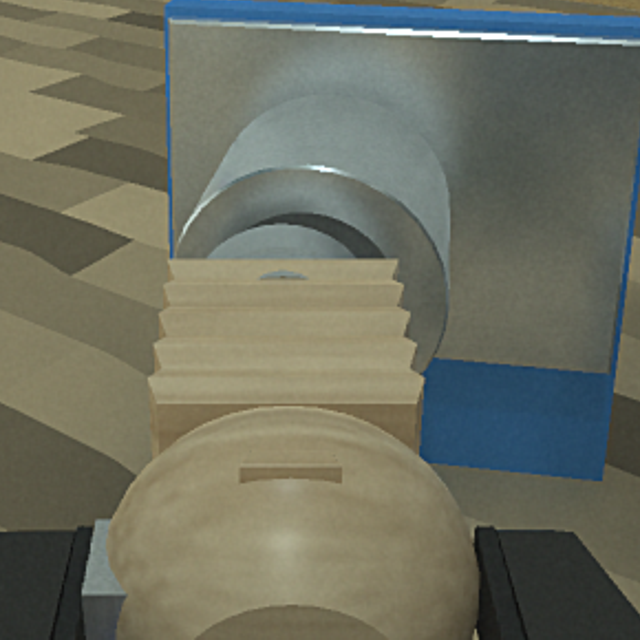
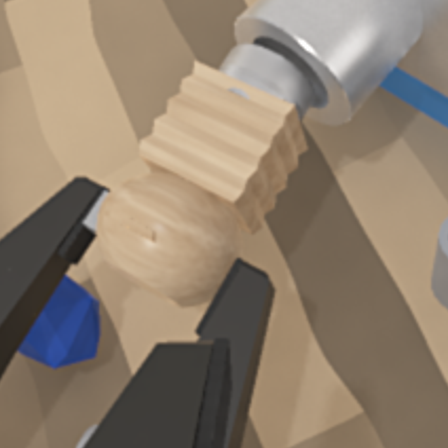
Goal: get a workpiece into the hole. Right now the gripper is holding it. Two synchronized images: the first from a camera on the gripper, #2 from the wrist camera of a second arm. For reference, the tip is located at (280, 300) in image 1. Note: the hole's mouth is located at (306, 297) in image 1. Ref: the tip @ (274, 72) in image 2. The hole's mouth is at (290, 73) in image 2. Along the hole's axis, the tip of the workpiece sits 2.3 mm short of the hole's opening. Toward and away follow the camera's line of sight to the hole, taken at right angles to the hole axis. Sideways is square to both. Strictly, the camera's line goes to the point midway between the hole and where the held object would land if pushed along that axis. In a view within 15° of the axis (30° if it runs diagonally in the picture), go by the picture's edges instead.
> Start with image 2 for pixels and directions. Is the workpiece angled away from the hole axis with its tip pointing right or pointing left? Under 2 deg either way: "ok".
Left
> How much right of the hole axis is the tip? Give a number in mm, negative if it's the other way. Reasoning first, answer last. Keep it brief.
Tip at (274, 72), hole at (290, 73)
Gap along the axis ≈ 2.3 mm
Pushed straight in, it lands at (280, 65)
Its miss has a component of 12.0 px left
Scale that way ≈ 3.88 px/mm
Offset = 12.0 / 3.88 = 3.1 mm
Final answer: -3.1
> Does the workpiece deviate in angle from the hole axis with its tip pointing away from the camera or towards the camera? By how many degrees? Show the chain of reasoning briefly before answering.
If it were straight, the workpiece would be seen about 69° from end-on
It's seen about 69° from end-on
Its back end leans 69 - 69 = 0°
Final answer: 0 deg
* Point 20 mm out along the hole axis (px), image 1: (284, 376)
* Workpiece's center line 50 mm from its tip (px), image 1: (288, 599)
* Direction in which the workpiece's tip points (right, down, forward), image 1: [0.00, -0.39, 0.92]
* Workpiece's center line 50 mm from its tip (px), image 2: (166, 245)
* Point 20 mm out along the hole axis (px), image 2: (238, 128)
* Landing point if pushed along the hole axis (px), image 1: (283, 292)
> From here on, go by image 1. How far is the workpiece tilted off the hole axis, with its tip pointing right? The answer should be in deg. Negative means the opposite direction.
-10
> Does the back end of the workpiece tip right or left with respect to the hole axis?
Right
